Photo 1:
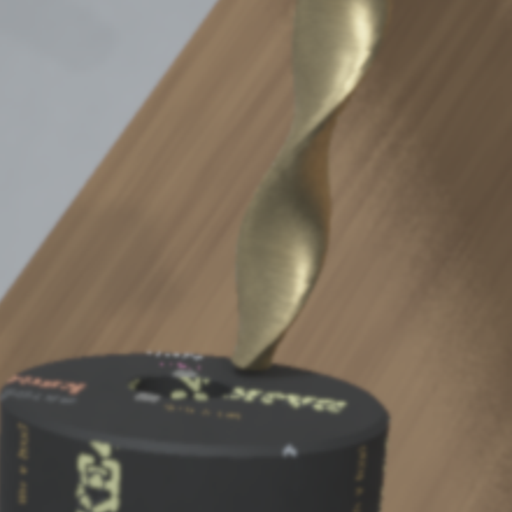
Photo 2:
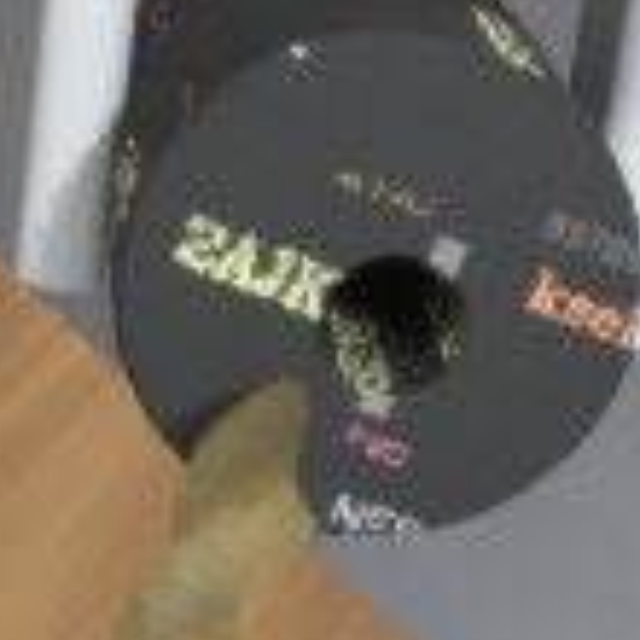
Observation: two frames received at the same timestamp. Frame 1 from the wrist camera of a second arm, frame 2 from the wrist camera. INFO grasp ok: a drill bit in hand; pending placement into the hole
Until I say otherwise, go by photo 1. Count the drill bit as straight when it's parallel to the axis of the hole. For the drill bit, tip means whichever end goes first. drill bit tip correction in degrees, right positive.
10
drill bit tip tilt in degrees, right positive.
-10
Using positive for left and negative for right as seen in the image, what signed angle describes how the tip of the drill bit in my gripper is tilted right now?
10°
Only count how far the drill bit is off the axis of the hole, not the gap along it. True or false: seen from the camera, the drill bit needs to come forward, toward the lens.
True
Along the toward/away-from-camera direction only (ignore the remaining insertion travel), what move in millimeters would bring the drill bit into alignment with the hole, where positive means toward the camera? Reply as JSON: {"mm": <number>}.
{"mm": 8.9}
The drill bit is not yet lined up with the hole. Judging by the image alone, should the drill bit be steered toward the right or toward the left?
Toward the left
